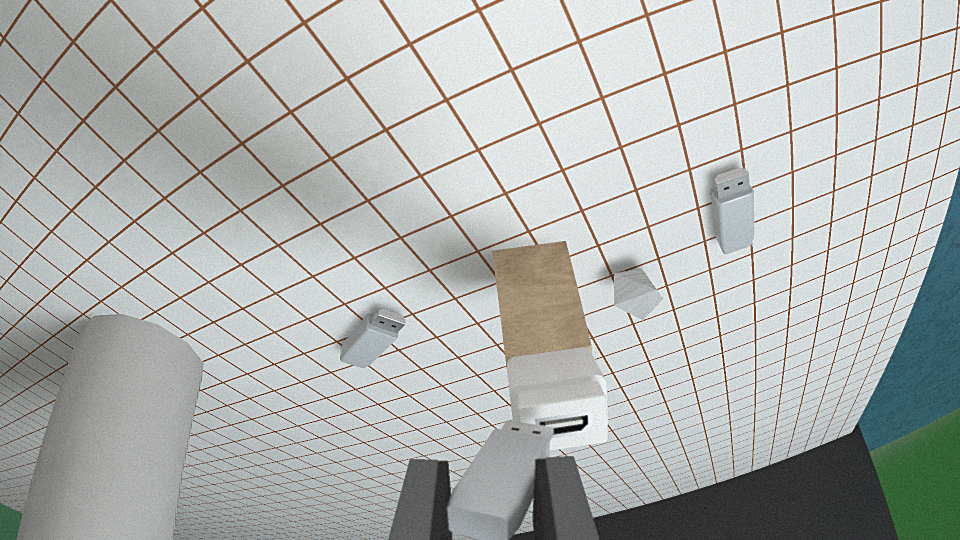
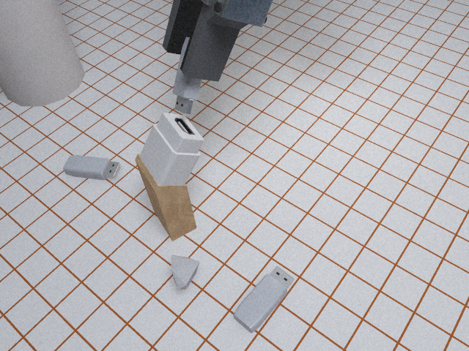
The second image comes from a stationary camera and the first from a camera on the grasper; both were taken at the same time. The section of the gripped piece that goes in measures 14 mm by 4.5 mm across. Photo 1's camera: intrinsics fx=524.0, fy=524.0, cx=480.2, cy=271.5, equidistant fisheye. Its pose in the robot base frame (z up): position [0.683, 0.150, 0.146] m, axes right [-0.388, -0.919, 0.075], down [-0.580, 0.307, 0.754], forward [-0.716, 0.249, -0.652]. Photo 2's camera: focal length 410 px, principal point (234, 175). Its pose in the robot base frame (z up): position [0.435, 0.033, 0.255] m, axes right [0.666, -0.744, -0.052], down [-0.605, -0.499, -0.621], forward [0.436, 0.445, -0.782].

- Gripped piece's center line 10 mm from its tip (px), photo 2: (184, 95)
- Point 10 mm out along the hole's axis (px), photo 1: (569, 443)
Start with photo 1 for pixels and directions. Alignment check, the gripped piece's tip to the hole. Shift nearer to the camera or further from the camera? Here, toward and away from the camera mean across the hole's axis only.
Further
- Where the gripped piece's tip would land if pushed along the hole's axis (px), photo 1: (529, 423)
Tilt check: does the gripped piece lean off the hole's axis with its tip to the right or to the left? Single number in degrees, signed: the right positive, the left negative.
20
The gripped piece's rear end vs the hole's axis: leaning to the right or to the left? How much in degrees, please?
Left, 20 degrees
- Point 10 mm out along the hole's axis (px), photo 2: (190, 111)
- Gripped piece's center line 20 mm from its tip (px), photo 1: (508, 468)
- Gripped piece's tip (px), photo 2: (181, 111)
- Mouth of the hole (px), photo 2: (183, 126)
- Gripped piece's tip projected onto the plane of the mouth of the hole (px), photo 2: (179, 116)
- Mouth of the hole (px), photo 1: (564, 425)
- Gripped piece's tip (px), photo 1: (530, 429)
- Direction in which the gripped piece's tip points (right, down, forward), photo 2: [-0.25, 0.94, 0.23]
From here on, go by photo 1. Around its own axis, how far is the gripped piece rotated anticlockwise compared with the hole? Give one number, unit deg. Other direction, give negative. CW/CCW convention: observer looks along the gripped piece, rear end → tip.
-7
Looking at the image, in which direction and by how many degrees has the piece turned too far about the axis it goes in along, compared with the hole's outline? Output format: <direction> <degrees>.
clockwise 7
